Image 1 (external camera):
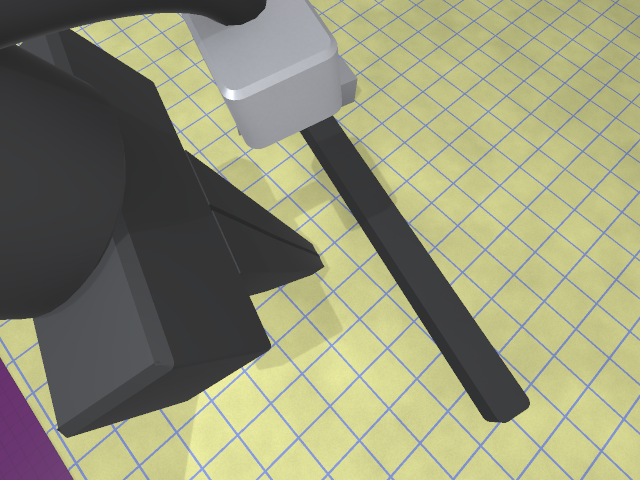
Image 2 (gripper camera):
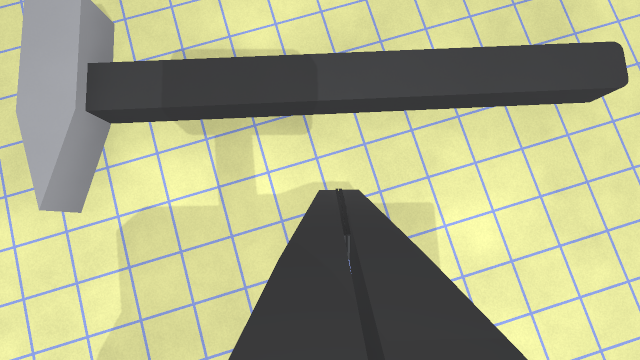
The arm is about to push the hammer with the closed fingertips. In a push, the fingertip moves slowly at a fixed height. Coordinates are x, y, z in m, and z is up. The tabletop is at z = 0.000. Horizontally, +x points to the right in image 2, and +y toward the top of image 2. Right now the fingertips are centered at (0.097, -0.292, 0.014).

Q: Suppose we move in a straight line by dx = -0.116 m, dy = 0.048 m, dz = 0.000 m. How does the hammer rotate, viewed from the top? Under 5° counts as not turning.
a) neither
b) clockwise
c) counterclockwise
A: a

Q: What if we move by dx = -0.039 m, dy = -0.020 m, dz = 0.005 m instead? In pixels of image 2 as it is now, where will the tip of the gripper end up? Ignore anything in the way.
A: (248, 243)

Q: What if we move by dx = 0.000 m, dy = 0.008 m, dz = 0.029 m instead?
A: (343, 169)

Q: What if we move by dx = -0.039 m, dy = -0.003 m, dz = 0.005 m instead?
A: (249, 204)

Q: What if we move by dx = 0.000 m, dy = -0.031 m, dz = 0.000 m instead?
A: (339, 269)
